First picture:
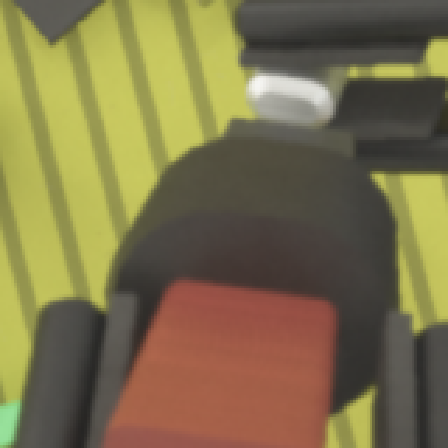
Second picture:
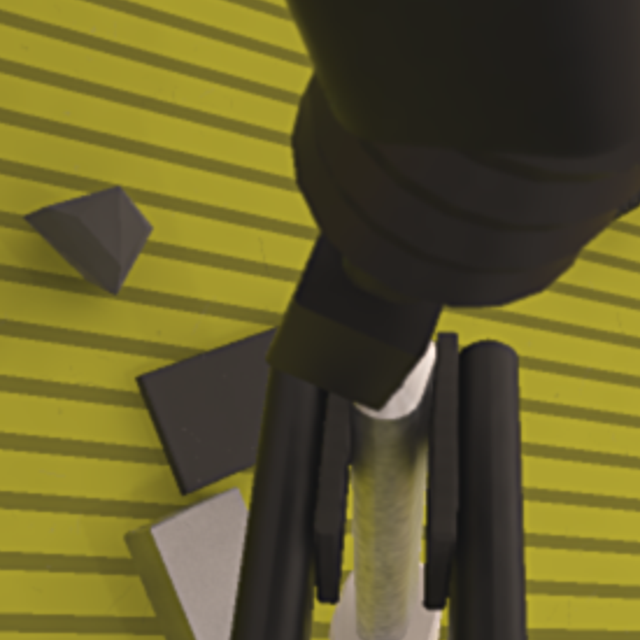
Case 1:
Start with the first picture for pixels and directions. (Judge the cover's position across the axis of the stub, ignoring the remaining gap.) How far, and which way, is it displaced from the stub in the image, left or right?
3.1 mm right

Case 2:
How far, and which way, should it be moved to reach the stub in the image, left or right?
3.1 mm left

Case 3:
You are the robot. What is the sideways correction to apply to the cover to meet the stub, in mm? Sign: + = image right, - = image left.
-3.1 mm

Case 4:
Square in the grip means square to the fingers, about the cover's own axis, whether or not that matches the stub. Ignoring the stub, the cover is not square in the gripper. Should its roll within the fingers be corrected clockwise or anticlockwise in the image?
Anticlockwise

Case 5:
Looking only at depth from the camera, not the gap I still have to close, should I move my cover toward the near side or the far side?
Toward the near side.

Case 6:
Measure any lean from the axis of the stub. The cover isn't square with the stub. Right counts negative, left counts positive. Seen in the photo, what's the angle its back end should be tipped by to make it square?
2°

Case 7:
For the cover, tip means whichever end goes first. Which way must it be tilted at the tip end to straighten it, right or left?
right

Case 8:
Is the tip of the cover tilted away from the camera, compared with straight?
Yes

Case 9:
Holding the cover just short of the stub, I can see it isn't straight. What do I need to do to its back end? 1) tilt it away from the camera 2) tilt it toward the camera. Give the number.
1
